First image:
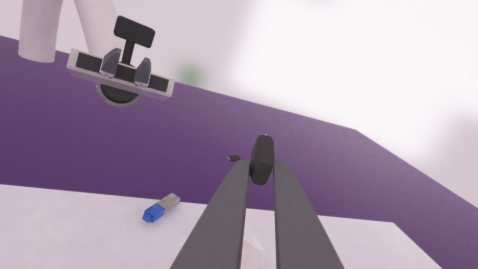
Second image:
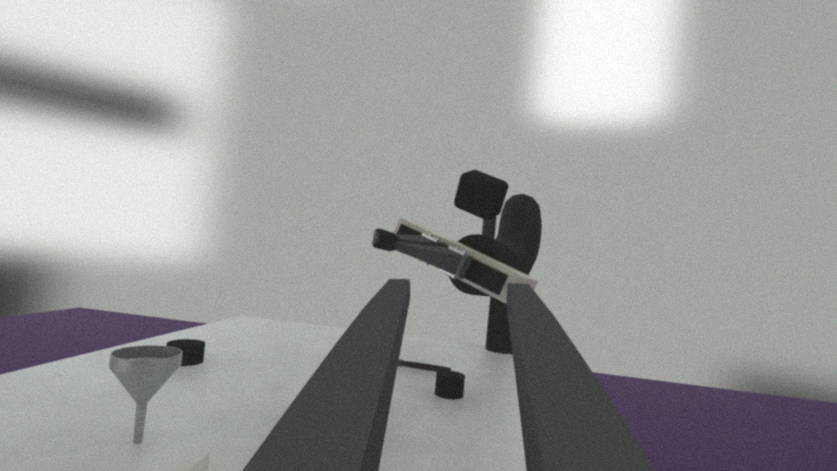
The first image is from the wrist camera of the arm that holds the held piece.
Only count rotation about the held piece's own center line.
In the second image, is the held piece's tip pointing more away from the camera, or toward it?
toward
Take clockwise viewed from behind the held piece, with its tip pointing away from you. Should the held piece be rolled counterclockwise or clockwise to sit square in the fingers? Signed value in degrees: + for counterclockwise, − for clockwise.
19
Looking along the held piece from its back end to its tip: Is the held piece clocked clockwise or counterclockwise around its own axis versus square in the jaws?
clockwise
